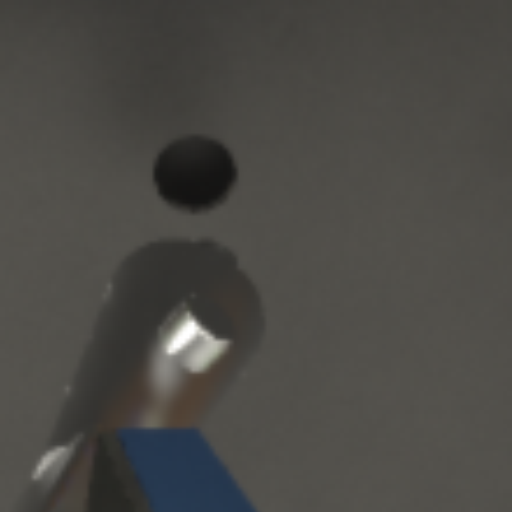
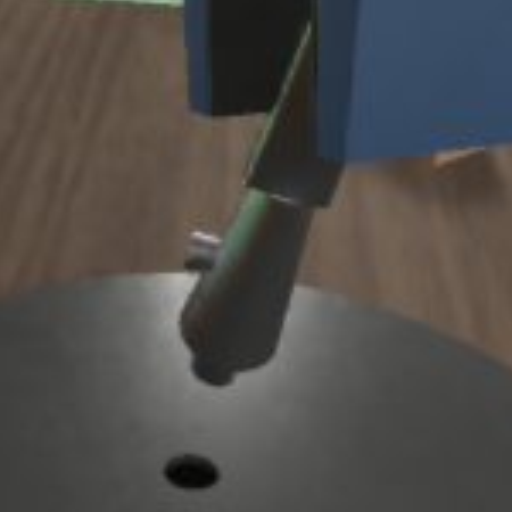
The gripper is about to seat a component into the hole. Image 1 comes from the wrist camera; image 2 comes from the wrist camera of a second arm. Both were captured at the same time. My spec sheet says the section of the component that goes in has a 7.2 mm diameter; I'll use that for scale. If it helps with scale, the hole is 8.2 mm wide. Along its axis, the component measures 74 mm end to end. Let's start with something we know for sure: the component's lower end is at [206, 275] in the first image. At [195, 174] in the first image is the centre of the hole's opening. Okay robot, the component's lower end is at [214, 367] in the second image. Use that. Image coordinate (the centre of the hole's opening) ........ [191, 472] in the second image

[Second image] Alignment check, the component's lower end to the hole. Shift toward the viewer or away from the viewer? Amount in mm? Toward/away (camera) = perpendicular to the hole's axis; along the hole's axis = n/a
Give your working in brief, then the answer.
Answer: The second image: tip at [214, 367], hole at [191, 472]
The first image: tip at [206, 275], hole at [195, 174]
Let g be the gap along the axis, d the offset away from the second image's camera, and s the offset to the right in the second image
s ≈ 1.5 mm
In the second image it looks 14.5 mm out along the axis: 0.78 g + 0.63 d = 14.5
In the first image it looks -0.6 mm across the axis (right is positive): 0.71 d - 0.7 s = -0.6
Solving: g = 18.1 mm, d = 0.6 mm
Answer: 0.6 mm toward

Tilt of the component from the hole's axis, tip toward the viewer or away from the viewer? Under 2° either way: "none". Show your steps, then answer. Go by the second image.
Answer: If it were straight, the component would be seen about 56° from end-on
It's seen about 42° from end-on
Its rear end leans 56 - 42 = 14° toward the viewer, so its tip points away from the viewer
Answer: away

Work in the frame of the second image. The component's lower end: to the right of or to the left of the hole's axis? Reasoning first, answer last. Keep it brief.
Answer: Tip at [214, 367], hole at [191, 472]
Gap along the axis ≈ 18.1 mm
Pushed straight in, it lands at [202, 470]
Its miss has a component of 10.3 px to the right
Scale that way ≈ 6.92 px/mm
Offset = 10.3 / 6.92 = 1.5 mm
Answer: right
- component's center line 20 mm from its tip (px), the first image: [144, 389]
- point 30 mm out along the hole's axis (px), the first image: [222, 326]
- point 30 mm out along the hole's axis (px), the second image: [211, 293]
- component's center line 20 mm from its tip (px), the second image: [254, 266]
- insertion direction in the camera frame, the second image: [-0.06, 0.82, 0.57]
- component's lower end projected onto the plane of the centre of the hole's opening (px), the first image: [191, 189]

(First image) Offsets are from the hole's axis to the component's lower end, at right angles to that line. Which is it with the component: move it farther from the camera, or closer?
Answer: Move it closer to the camera, 1.5 mm.

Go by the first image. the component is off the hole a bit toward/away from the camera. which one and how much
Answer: away, 1.5 mm
